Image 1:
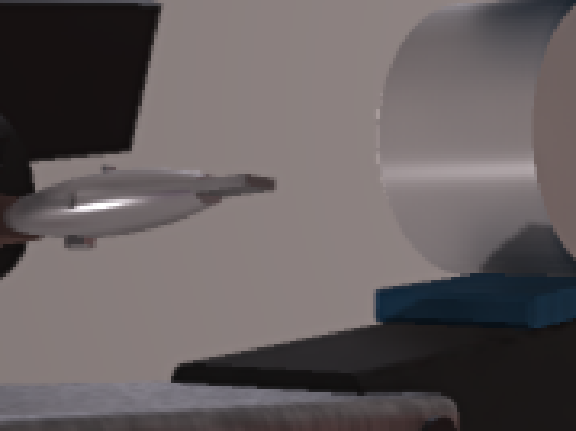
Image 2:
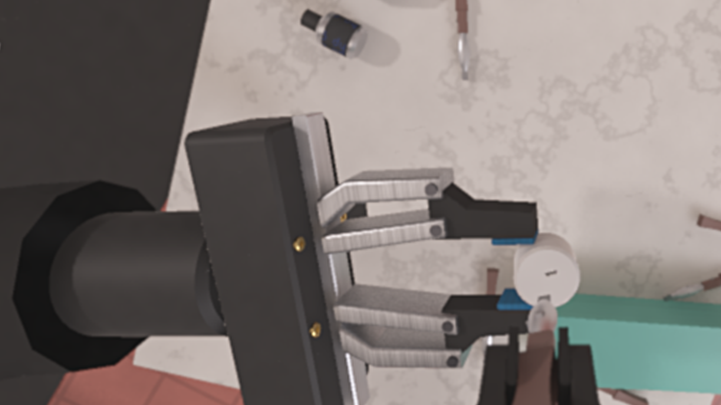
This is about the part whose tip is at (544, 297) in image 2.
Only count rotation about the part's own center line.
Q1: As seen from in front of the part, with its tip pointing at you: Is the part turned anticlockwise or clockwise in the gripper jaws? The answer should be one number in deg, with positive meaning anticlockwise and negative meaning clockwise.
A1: -12.6

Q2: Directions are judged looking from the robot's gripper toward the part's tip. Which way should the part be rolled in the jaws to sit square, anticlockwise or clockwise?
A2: Clockwise

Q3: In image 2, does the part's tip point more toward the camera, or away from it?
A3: Away

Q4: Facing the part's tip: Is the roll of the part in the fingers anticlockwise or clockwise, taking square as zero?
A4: Clockwise

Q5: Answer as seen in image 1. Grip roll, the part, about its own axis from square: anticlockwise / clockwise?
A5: Clockwise
